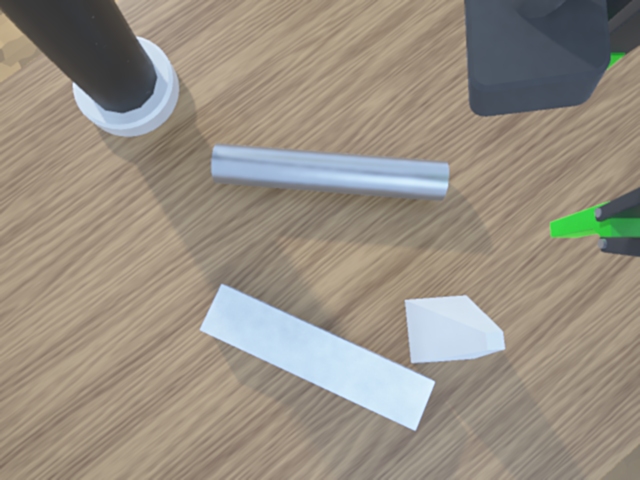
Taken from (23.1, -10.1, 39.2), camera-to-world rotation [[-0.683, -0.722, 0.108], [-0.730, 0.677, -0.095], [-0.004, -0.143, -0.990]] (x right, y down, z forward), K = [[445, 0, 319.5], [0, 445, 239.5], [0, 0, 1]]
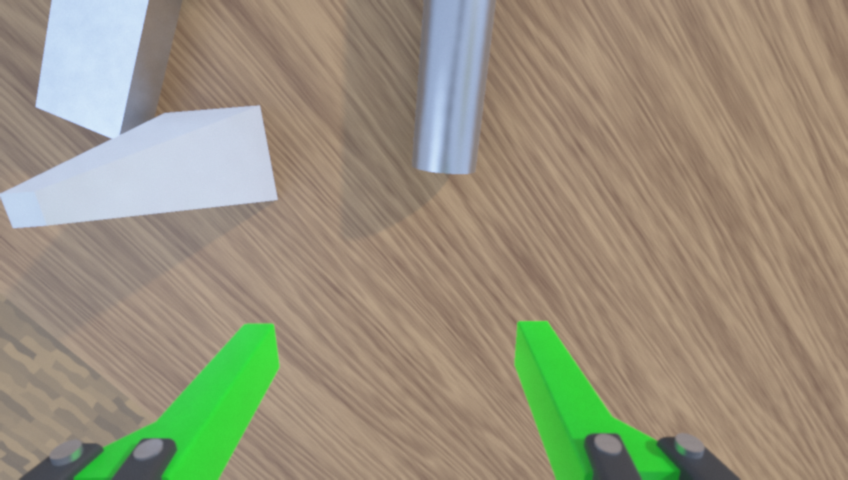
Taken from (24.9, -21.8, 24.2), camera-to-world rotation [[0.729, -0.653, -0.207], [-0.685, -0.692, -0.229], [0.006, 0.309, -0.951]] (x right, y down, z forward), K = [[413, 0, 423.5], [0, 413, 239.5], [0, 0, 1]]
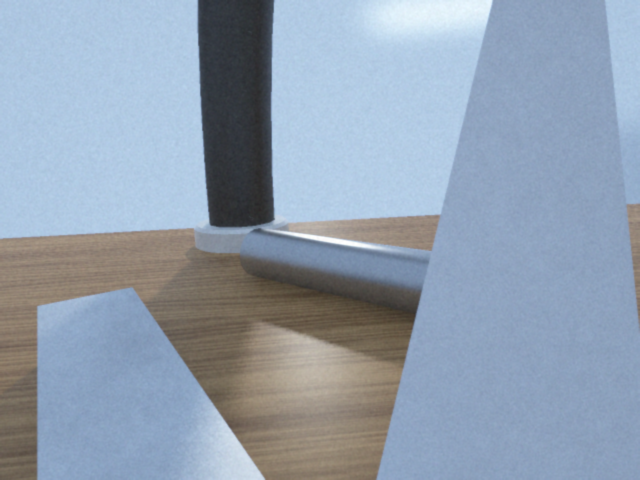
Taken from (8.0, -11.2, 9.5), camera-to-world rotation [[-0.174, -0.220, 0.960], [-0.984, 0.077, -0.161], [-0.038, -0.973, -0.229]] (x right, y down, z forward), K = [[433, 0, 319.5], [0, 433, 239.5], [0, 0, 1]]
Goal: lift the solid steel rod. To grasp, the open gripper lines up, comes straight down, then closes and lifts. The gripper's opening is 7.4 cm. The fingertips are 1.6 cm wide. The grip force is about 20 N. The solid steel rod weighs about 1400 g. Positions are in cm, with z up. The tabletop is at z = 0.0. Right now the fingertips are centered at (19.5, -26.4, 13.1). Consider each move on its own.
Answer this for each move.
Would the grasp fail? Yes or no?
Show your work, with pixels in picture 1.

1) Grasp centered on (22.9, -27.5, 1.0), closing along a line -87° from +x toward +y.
Open fingertips: (439, 199) and (494, 141)
Their height above the table: 1.0 cm
Way in: a finger hits the solid steel rod at (439, 187).
Answer: Yes

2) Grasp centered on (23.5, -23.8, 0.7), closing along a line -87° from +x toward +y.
Open fingertips: (403, 223) and (459, 165)
Their height above the table: 0.7 cm
Way in: clear.
The fingers overlap it by 2.7 cm from their tips.
They meet a corner or a slope.
That's too steep for friction to hold.
Answer: Yes
